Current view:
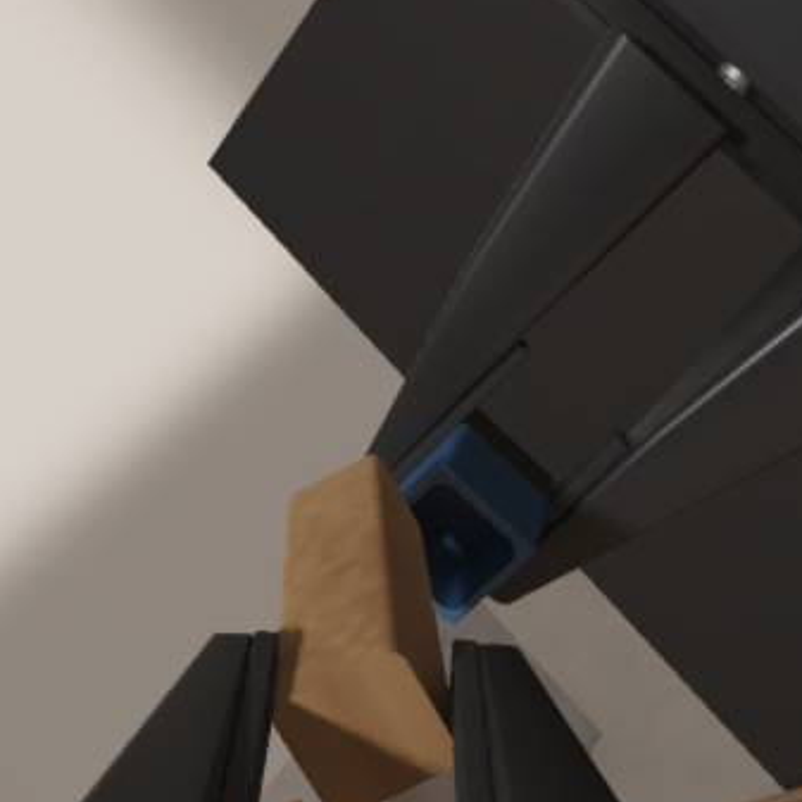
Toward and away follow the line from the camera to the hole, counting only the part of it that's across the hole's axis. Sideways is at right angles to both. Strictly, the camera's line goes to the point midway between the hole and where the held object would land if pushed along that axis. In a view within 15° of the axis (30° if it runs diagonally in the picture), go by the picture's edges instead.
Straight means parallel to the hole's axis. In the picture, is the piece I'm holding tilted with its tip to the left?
Yes
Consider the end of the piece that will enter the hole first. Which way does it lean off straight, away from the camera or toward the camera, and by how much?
Away from the camera, 10°
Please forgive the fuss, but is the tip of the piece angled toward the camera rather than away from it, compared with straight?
No
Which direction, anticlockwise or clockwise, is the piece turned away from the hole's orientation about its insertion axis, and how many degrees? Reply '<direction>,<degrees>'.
clockwise,21
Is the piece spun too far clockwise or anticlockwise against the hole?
clockwise
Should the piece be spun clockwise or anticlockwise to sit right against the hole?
anticlockwise
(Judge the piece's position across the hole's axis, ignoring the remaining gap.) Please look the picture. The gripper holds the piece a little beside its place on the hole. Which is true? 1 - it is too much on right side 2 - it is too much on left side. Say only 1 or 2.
2
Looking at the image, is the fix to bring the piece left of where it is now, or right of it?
The fix is to bring it right.
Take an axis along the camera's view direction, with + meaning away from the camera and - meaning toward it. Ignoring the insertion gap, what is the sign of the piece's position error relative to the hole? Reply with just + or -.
-
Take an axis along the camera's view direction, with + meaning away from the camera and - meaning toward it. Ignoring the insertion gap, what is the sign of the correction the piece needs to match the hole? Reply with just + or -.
+
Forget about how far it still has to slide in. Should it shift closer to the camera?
No
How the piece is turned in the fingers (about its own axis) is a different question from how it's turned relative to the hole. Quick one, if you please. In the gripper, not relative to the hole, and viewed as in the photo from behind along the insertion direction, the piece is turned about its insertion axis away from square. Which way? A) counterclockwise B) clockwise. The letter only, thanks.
A
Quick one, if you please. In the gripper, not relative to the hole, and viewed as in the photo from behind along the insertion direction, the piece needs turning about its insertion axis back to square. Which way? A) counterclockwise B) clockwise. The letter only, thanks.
B
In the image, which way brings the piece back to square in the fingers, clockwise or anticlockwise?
clockwise
